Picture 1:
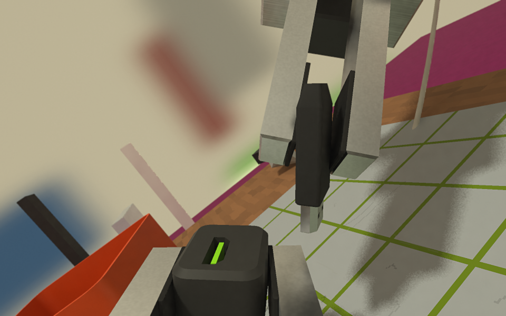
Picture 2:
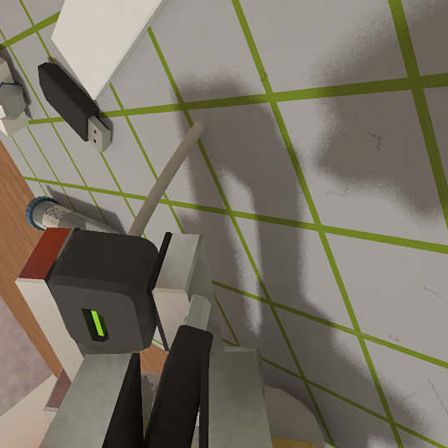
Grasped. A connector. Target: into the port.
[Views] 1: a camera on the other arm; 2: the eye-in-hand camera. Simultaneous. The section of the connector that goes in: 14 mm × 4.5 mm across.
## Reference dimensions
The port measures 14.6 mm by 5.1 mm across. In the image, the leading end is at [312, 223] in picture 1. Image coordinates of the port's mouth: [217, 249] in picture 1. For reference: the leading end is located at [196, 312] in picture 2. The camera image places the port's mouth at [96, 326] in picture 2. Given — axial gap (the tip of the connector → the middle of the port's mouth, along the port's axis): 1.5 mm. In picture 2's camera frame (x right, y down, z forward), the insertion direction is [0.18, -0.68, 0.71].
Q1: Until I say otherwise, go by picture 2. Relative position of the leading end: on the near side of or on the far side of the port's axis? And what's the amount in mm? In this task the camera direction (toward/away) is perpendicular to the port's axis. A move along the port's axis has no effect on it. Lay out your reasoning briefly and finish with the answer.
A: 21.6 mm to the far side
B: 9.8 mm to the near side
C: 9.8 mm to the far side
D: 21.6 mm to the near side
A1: Picture 2: leading end at [196, 312], port at [96, 326]
Picture 1: leading end at [312, 223], port at [217, 249]
Let g be the gap along the axis, d the offset away from picture 2's camera, and s the offset to the right in picture 2
s ≈ 21.3 mm
In picture 2 it looks -9.7 mm out along the axis: 0.88 g + 0.47 d - 0.04 s = -9.7
In picture 1 it looks 5.3 mm out along the axis: 0.88 g - 0.41 d - 0.23 s = 5.3
Solving: g = 1.5 mm, d = -21.6 mm
Final answer: D

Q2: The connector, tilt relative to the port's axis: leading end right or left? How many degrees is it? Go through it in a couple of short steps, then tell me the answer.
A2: Leading end at [196, 312]
20 mm back along its center line: [175, 399]
If it were straight, that would be at [175, 399]
The difference has a component of 0.0 px left
At about 5.16 px/mm, that's 0.0 / 5.16 = 0.0 mm
Its rear end leans asin(0.0 / 20) = 0° that way
Final answer: 0 deg

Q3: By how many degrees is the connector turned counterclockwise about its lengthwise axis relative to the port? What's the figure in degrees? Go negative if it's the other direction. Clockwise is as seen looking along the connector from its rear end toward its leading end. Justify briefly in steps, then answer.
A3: Across its leading end, its midline runs from [186, 309] to [206, 315]
Matched to the port, that would run from [186, 311] to [206, 313]
So it's rolled about 16° clockwise
Final answer: -16
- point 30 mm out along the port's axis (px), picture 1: [212, 140]
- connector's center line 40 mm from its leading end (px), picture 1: [316, 90]
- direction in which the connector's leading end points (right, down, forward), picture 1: [0.01, 0.97, 0.22]
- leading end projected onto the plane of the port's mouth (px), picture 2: [198, 306]
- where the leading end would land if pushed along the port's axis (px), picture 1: [312, 228]
